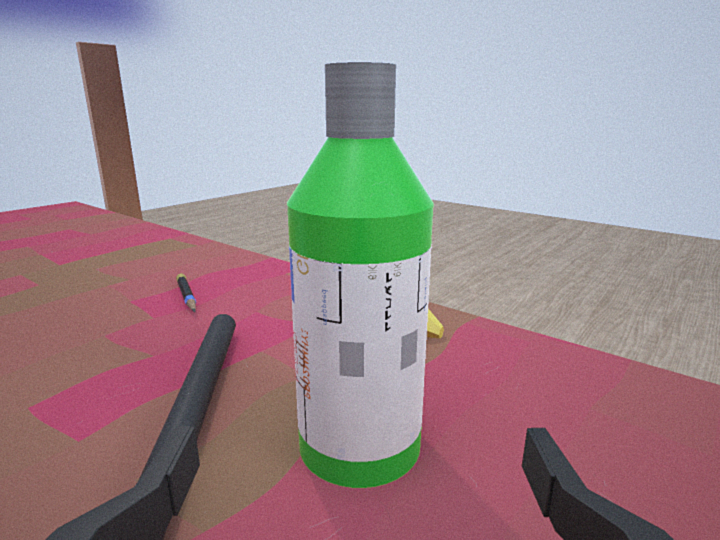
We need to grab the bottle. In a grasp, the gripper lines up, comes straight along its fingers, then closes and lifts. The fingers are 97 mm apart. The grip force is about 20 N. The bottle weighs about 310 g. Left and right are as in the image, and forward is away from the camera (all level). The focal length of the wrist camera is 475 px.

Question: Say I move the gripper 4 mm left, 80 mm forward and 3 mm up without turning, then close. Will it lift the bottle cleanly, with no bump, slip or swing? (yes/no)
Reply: yes
